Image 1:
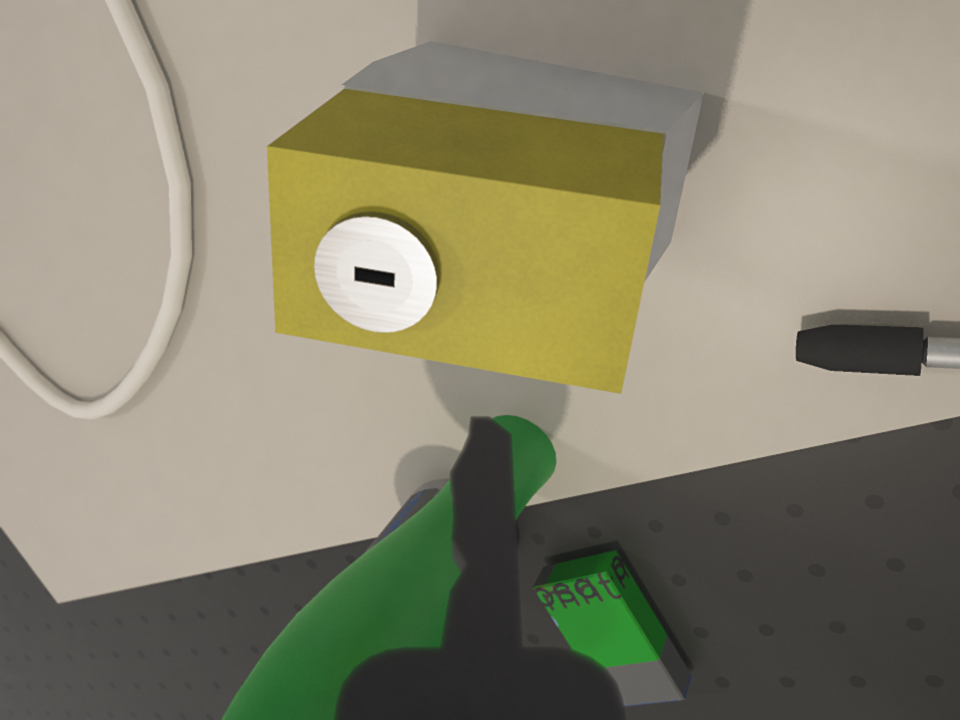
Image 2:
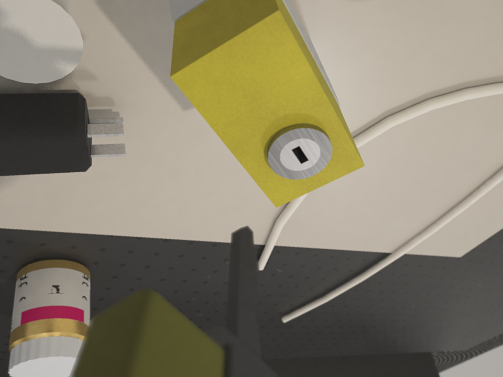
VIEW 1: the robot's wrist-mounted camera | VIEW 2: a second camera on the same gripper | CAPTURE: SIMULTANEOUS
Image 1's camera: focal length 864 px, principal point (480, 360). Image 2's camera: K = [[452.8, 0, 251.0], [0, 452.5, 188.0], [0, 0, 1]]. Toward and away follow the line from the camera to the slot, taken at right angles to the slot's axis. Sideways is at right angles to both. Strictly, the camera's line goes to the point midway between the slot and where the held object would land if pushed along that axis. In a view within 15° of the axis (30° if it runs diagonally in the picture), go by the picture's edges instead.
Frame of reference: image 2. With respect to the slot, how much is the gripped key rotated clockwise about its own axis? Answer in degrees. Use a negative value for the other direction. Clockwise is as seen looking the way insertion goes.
-5
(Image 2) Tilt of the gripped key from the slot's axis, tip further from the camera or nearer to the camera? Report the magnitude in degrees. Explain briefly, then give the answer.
If it were straight, the gripped key would be seen about 48° from end-on
It's seen about 38° from end-on
Its tail end leans 48 - 38 = 10° nearer to the camera, so its tip points further from the camera
=> further, 10°
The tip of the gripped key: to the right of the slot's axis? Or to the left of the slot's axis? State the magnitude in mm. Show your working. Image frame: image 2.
Tip at (245, 231), slot at (300, 155)
Gap along the axis ≈ 44.7 mm
Pushed straight in, it lands at (232, 109)
Its miss has a component of 57.2 px to the left
Scale that way ≈ 3.5 px/mm
Offset = 57.2 / 3.5 = 16.3 mm
=> left, 16.3 mm
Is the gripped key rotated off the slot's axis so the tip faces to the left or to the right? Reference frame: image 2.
right
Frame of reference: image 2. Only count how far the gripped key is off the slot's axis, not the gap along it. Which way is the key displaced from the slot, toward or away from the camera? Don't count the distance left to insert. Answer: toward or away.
toward
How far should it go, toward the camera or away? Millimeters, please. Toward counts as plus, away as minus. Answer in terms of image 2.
-20.4 mm
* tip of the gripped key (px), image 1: (479, 425)
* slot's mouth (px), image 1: (374, 276)
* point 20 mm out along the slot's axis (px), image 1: (331, 339)
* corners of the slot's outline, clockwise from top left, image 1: (354, 265), (395, 272), (395, 287), (353, 281)
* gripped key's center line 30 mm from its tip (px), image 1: (479, 669)
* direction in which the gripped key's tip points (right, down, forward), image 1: [0.00, -0.54, 0.84]
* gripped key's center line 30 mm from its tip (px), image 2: (243, 360)
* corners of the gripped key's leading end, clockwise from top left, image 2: (238, 230), (247, 225), (253, 231), (244, 236)
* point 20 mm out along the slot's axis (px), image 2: (312, 201)
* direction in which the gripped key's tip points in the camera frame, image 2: [0.00, -0.54, 0.84]
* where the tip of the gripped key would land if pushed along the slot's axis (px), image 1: (538, 251)
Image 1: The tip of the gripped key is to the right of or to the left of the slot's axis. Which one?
right
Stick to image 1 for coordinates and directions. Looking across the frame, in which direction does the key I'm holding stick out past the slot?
To the right.
